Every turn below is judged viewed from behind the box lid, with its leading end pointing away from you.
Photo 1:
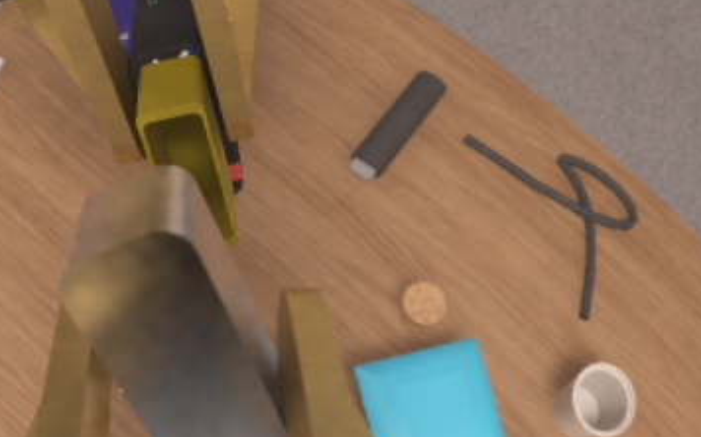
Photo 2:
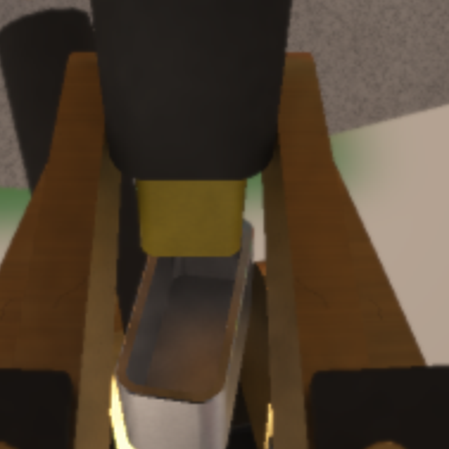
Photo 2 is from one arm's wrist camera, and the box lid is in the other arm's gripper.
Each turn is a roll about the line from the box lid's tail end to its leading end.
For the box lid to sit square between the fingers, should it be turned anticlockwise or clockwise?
clockwise
